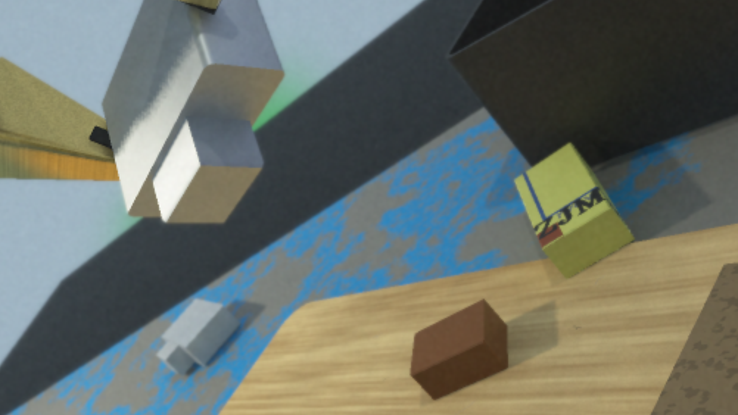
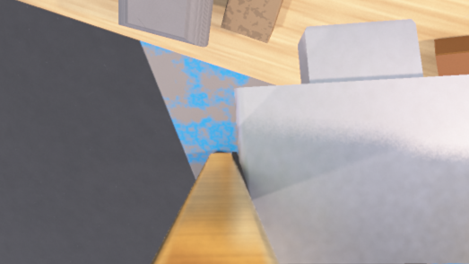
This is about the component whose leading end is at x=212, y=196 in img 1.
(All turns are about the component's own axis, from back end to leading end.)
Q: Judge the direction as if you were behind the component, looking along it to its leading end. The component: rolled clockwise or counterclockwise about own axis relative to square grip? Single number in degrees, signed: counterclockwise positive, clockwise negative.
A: +12
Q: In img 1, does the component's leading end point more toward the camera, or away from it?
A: toward
